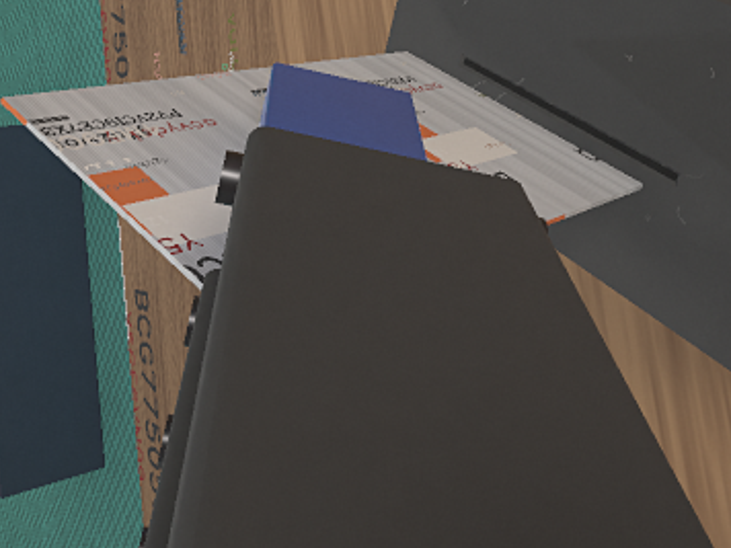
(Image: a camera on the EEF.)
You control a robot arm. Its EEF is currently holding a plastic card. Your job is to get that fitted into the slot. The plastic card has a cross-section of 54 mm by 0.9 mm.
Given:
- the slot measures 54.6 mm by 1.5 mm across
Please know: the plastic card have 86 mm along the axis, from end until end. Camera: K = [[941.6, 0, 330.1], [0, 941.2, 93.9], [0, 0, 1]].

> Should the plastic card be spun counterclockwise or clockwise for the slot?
Counterclockwise

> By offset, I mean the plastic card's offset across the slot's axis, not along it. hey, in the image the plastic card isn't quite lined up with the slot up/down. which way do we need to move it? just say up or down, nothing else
down

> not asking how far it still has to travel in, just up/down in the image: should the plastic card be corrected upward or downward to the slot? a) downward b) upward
a

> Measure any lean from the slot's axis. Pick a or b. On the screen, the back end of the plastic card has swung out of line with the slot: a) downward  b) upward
a

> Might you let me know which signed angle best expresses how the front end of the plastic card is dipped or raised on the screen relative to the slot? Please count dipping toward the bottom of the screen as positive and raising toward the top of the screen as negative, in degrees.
-4°

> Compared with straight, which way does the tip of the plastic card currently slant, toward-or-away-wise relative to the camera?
Away from the camera

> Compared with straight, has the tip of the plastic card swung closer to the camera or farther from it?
farther

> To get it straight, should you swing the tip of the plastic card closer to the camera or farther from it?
closer

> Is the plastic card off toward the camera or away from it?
toward

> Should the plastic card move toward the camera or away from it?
away

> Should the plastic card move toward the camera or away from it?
away
